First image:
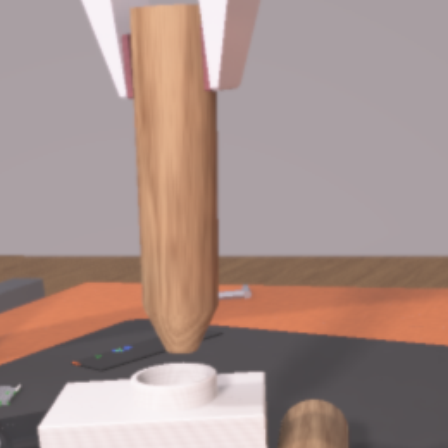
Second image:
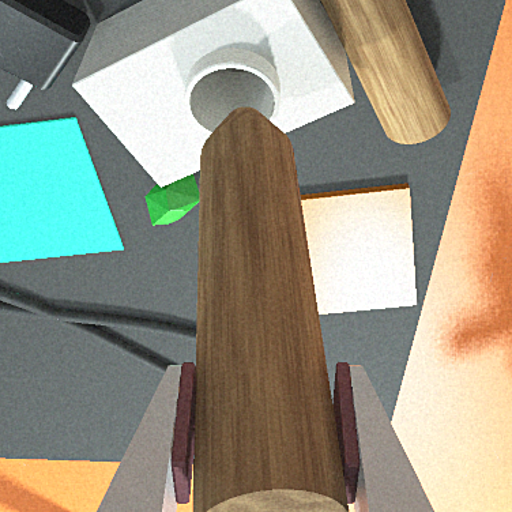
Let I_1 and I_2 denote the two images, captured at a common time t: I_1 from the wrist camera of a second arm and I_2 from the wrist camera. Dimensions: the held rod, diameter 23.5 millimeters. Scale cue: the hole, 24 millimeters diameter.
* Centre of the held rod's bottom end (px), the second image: (244, 121)
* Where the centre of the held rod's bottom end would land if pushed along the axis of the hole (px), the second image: (245, 102)
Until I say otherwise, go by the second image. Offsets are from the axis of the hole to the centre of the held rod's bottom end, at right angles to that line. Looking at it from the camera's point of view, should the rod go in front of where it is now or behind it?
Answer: behind
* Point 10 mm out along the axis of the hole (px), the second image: (230, 126)
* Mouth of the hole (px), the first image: (173, 374)
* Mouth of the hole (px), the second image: (232, 103)
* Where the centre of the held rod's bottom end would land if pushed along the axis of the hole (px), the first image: (184, 375)
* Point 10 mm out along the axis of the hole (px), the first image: (170, 343)
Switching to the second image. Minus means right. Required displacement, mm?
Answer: 3.8 mm
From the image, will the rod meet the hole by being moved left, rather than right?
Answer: Yes
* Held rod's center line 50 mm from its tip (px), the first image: (177, 182)
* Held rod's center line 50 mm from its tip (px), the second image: (254, 274)
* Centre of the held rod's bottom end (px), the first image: (182, 348)
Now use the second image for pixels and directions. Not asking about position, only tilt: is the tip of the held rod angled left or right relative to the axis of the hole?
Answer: Left
